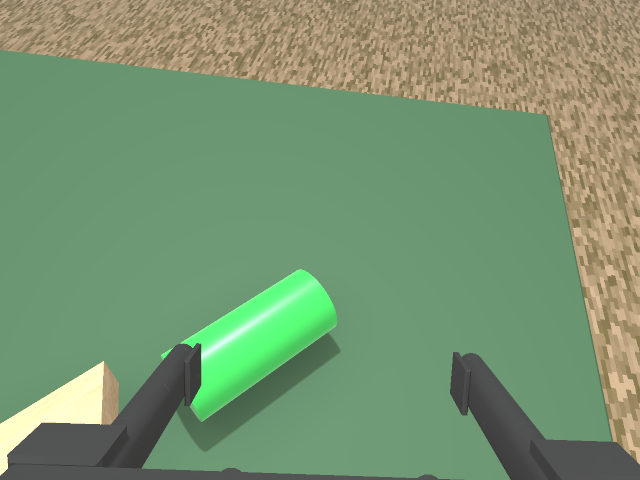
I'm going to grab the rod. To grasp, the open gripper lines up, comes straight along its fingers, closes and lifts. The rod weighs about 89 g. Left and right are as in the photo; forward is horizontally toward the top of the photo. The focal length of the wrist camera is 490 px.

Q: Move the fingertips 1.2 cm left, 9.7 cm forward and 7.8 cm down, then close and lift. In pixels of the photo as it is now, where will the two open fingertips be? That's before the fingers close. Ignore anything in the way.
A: (230, 269) and (369, 273)

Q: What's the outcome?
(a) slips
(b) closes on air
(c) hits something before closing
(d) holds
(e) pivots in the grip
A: a

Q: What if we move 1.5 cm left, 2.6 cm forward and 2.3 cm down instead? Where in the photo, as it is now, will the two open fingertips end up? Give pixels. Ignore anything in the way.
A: (184, 328) and (388, 334)

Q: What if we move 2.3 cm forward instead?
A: (212, 303) and (439, 311)

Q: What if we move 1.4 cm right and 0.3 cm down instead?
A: (248, 368) and (493, 377)
